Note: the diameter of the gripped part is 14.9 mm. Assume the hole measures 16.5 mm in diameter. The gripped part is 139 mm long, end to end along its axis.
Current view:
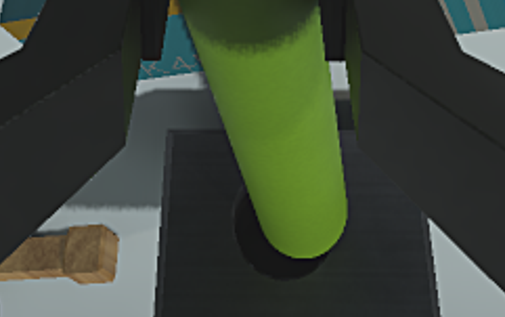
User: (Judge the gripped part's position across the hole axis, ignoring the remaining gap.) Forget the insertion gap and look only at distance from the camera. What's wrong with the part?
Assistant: Too far from the camera.

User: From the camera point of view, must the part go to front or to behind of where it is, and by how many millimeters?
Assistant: To front, 2.0 mm

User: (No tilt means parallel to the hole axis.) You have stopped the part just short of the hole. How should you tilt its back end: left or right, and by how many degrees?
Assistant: Right, 6°
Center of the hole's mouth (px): (283, 219)
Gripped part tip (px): (302, 206)
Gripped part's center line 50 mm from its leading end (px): (272, 84)
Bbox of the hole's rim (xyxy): [234, 165, 333, 277]
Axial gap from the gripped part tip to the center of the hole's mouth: 1.0 mm
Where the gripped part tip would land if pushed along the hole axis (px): (302, 208)
